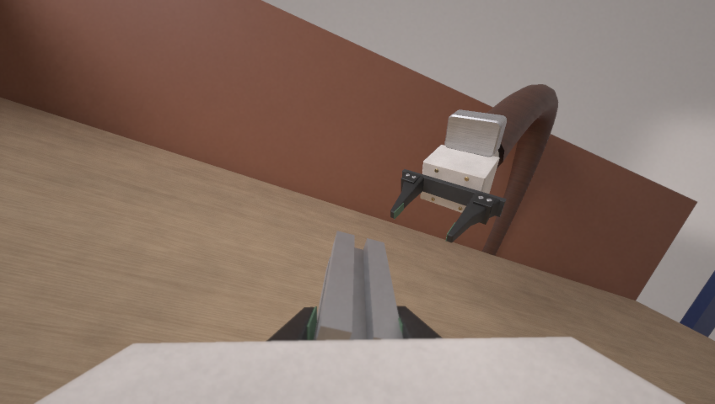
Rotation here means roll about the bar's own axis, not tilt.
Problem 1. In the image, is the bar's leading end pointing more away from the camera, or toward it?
away
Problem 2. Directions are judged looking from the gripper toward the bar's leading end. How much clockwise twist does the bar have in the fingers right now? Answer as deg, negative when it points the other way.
16
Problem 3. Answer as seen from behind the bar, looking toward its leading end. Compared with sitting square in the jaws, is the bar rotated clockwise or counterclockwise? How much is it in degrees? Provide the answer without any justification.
clockwise, 16°
